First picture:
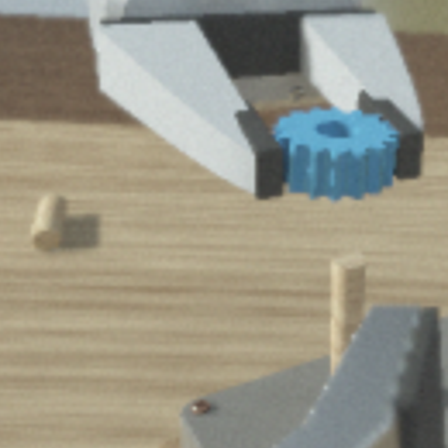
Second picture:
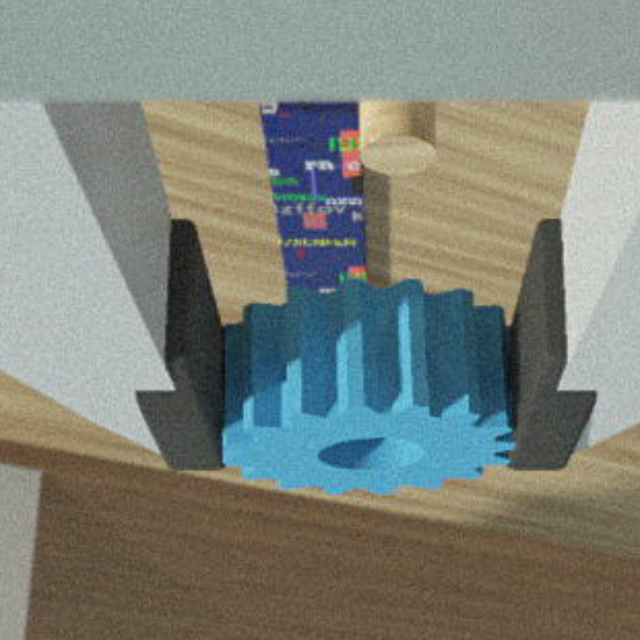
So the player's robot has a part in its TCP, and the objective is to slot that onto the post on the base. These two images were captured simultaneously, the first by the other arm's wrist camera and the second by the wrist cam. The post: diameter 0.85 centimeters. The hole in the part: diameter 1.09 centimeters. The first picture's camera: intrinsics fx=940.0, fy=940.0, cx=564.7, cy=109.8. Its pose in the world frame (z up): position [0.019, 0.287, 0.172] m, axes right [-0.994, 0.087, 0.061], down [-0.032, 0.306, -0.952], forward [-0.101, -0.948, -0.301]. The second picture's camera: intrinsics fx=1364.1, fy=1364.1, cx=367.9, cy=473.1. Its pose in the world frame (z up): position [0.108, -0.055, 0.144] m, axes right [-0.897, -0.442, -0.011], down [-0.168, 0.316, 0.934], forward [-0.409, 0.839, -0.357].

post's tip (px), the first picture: [349, 259]
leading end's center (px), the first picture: [334, 175]
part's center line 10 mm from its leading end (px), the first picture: [336, 139]
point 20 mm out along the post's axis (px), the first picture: [352, 191]
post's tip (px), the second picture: [398, 155]
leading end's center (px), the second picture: [367, 338]
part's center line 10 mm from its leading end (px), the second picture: [370, 429]
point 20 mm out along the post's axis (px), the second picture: [399, 322]
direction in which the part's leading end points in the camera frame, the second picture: [-0.03, -0.96, 0.28]
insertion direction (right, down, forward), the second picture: [0.00, -0.96, 0.28]
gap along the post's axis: 23.4 mm
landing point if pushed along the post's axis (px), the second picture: [367, 138]
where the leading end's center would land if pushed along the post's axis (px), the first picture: [332, 254]

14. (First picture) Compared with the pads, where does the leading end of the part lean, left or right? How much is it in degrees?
left, 2 deg

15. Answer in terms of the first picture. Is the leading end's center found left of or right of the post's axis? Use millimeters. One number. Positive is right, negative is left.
-4.5

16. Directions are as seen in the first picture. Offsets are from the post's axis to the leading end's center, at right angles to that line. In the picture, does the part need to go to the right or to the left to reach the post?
It needs to go to the right.

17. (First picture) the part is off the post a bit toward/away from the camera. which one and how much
away, 2.5 mm

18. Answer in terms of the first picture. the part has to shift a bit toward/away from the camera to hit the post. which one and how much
toward, 2.5 mm

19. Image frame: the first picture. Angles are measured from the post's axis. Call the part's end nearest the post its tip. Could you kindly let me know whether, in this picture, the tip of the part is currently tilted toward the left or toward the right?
The tip is tilted toward the left.

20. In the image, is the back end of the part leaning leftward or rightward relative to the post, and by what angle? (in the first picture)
Rightward, 2°

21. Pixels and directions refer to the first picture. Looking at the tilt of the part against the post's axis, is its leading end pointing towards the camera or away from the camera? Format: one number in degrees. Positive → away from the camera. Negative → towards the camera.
-1
